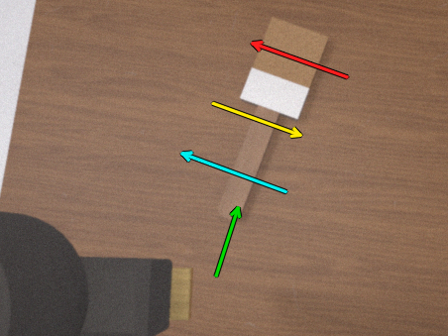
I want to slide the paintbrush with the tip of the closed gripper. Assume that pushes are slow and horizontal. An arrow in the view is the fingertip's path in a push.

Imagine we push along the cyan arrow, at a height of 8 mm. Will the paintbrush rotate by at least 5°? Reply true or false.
true
